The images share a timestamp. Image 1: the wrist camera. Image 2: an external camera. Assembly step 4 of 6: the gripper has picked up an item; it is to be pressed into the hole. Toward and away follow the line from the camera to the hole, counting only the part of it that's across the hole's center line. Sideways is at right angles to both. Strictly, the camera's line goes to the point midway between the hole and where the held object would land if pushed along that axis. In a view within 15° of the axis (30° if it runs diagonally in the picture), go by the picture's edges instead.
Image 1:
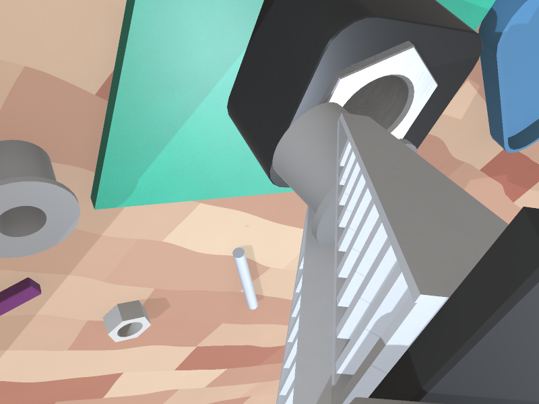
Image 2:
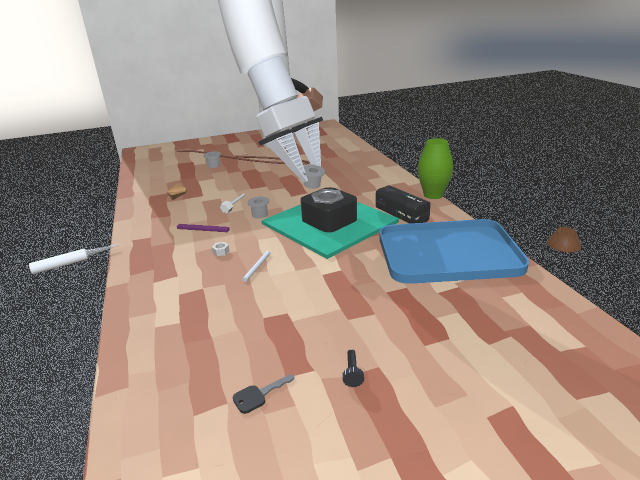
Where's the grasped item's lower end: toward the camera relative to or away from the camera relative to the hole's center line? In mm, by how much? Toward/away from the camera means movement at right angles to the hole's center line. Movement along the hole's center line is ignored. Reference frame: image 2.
away, 22 mm
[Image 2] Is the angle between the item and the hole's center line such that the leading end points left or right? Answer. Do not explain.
left
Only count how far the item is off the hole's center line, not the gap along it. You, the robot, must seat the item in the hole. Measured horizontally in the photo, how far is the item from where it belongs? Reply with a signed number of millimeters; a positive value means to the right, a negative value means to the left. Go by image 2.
-21 mm
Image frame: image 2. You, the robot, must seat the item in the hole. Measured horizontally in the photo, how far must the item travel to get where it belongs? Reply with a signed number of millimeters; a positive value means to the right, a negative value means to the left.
+21 mm
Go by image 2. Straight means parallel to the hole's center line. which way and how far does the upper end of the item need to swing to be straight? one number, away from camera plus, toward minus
+8°
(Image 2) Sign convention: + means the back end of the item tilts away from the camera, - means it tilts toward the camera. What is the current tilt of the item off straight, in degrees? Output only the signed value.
-8
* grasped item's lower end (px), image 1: (309, 140)
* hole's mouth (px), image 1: (373, 114)
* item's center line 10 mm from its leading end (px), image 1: (333, 163)
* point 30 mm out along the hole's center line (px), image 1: (433, 180)
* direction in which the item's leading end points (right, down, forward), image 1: [-0.60, -0.66, 0.45]
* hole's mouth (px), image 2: (327, 195)
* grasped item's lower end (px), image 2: (312, 184)
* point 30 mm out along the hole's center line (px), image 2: (326, 175)
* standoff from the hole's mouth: 9 mm
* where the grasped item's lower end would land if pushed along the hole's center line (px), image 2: (312, 190)
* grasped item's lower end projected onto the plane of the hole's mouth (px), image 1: (293, 119)
